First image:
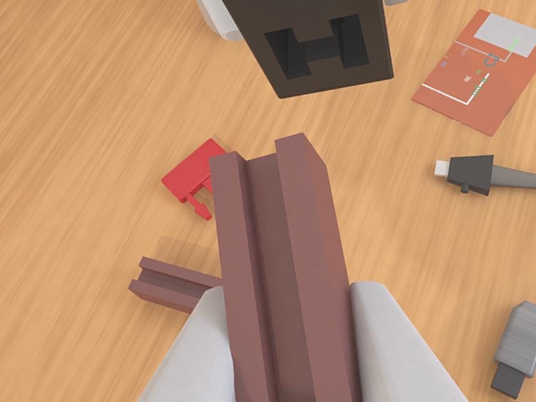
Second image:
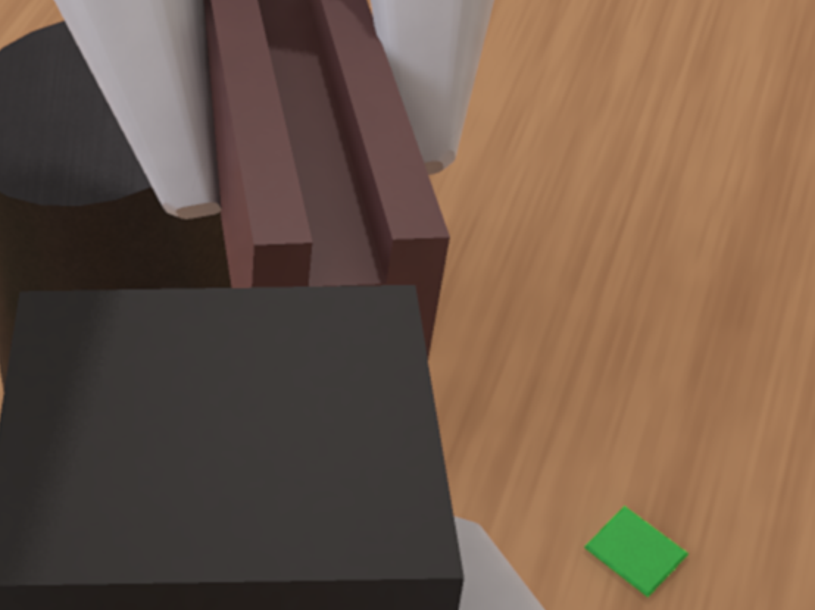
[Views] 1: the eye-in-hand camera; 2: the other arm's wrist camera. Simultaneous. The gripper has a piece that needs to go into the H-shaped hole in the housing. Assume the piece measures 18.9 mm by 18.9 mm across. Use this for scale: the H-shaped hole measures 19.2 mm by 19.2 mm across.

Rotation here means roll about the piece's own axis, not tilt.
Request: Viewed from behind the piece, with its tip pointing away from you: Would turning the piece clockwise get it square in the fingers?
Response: yes

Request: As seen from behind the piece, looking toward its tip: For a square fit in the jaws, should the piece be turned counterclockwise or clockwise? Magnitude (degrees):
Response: clockwise, 16°

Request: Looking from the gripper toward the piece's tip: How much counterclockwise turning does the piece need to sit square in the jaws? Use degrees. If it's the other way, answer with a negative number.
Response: -16

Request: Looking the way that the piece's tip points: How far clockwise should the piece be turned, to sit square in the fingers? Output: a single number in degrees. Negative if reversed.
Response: +16
